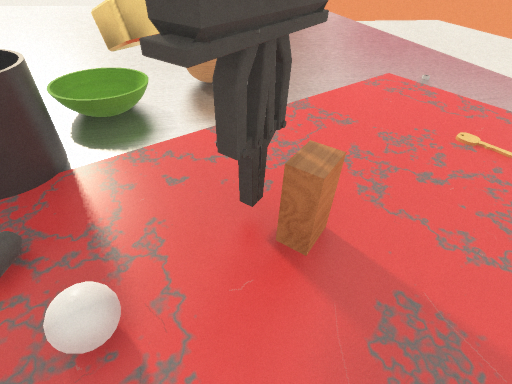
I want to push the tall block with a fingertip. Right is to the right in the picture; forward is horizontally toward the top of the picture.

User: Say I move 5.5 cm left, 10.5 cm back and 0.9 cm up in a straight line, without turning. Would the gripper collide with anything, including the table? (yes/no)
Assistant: no
